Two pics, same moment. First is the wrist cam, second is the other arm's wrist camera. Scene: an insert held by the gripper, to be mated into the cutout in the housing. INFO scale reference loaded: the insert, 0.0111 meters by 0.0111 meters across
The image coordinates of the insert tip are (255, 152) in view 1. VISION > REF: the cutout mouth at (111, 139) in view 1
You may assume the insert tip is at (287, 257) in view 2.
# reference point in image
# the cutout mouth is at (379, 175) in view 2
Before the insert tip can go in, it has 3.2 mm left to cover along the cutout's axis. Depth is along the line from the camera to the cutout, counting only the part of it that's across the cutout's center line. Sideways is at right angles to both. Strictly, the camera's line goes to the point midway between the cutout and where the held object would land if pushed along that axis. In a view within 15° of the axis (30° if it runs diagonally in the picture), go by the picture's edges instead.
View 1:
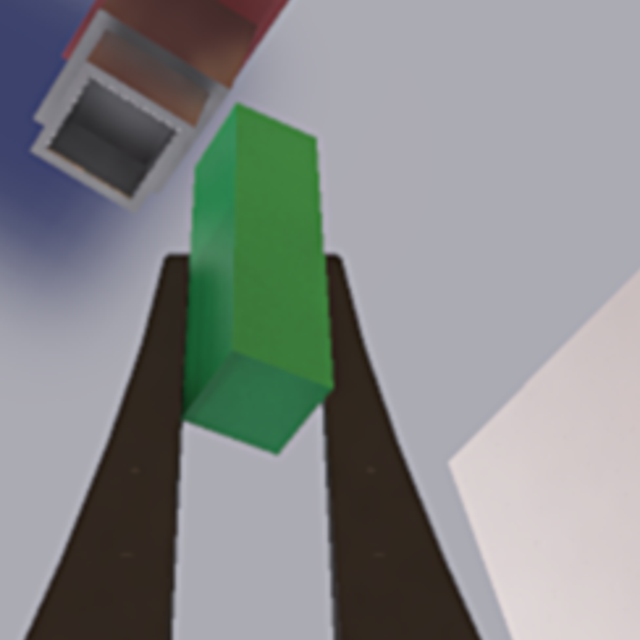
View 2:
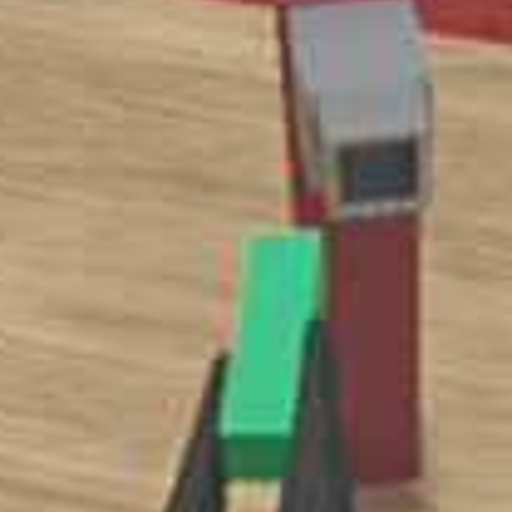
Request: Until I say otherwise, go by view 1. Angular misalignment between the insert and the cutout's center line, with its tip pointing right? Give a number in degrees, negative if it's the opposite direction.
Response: -12.0
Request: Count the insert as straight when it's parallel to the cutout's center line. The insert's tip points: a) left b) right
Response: a
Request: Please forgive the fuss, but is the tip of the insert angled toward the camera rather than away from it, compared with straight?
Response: Yes
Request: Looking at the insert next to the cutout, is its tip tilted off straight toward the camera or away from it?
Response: Its tip is tilted off toward the camera.
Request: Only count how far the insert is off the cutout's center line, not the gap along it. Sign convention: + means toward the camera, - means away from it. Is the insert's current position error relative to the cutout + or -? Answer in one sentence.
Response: The error is +.
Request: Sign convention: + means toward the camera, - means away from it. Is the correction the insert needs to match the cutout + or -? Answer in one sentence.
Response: The correction is -.
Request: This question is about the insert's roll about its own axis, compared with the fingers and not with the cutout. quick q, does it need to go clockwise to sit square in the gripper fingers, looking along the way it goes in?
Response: no
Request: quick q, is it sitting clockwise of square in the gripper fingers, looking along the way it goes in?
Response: yes
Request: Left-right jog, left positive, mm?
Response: 17 mm
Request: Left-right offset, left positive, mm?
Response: -17 mm
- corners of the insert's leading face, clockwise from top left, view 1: (236, 101), (317, 137), (273, 200), (194, 166)
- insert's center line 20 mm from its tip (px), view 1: (255, 259)
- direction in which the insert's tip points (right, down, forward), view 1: [0.00, -0.60, 0.80]
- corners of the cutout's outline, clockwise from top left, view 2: (337, 148), (419, 138), (419, 201), (340, 211)
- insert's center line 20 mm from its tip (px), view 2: (276, 349)
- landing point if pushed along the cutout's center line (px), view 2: (285, 243)
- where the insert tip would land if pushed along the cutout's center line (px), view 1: (259, 139)
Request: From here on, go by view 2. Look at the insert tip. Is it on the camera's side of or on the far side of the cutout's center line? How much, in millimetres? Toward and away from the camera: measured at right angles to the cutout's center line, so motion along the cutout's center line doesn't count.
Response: far side, 10 mm
